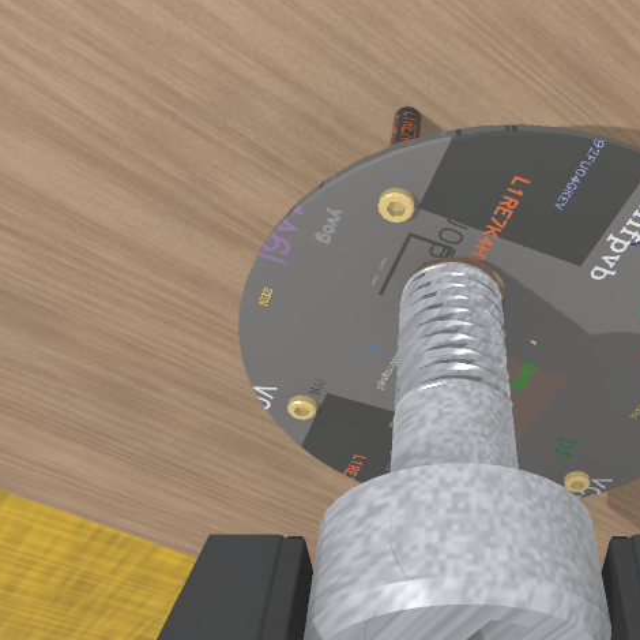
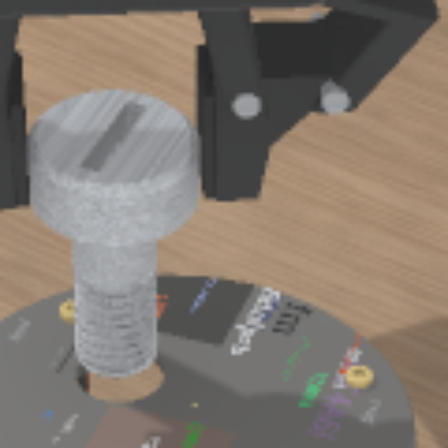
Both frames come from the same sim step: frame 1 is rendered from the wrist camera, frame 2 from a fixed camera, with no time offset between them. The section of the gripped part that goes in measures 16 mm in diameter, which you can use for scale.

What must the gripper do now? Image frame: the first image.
Swing the gripped part's rear end 2.5° towards the camera, pivoting on its tip. Shift the gripped part 0.6 mm right and 2.8 mm away from the camera. Then guide it straight in.
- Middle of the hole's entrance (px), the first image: x=454, y=297
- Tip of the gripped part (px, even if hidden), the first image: x=450, y=296
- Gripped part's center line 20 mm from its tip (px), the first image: x=453, y=402
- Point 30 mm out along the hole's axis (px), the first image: x=453, y=457
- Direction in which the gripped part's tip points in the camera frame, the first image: [-0.02, -0.63, 0.78]
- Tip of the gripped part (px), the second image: x=116, y=352
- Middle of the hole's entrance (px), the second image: x=120, y=373
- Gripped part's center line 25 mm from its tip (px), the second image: x=115, y=250
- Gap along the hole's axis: 2.9 mm
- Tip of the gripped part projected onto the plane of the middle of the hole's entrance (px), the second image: x=116, y=363
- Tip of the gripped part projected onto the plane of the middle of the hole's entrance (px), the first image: x=451, y=284
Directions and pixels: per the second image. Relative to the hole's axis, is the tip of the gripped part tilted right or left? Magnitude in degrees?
1.4° left
